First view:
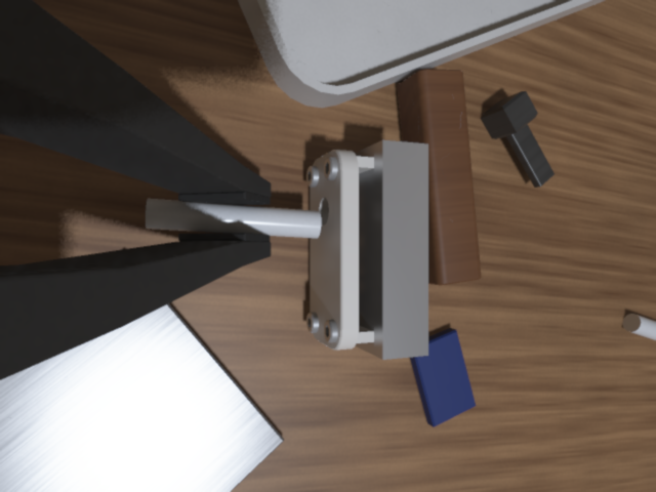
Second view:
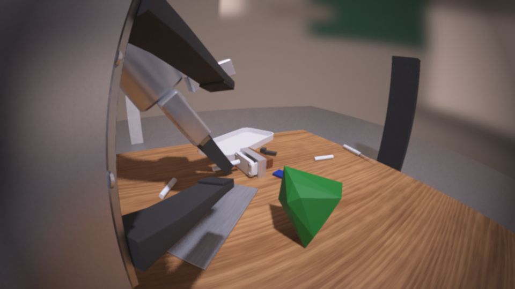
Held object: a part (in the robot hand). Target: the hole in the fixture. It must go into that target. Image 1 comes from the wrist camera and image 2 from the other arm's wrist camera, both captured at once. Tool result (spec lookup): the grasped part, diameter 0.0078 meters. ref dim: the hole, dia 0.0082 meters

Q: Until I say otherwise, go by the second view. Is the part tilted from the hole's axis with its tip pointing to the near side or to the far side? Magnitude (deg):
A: near side, 4.7°

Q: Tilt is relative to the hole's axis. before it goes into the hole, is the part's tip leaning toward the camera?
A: yes

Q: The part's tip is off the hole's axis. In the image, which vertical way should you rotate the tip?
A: Down

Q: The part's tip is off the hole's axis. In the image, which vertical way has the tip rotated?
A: Up

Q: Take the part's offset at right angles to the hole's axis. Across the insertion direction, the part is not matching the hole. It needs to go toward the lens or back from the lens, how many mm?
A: Back from the lens, 4 mm.

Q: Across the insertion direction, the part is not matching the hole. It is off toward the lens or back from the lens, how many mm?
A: Toward the lens, 4 mm.
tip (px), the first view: (317, 224)
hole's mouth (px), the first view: (323, 211)
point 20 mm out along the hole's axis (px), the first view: (256, 209)
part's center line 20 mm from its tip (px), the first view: (247, 220)
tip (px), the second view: (239, 161)
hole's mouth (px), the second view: (239, 161)
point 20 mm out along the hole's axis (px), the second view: (228, 164)
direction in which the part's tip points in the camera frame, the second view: [0.86, -0.22, 0.46]
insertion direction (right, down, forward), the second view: [0.83, -0.16, 0.53]
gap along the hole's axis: 3 mm
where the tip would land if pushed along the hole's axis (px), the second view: (240, 161)
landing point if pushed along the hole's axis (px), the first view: (326, 224)

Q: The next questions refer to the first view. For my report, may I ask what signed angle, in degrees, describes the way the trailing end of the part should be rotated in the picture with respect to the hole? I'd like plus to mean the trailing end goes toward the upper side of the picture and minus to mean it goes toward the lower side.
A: -2.6°

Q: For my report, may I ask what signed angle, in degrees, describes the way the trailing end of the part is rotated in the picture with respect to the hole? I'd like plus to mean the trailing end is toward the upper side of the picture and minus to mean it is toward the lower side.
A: +2.6°
